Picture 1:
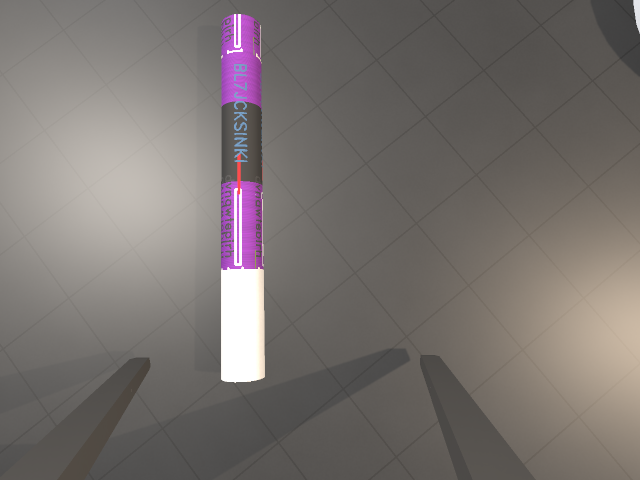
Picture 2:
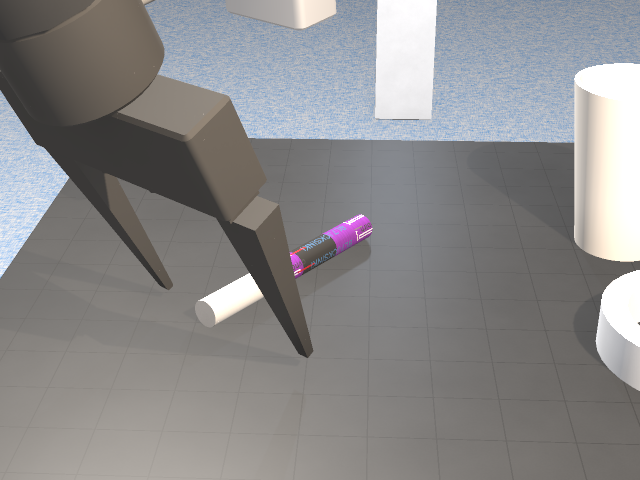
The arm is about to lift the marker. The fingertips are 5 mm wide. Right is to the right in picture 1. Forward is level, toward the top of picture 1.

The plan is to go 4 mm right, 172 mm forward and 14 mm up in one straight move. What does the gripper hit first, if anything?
Nothing
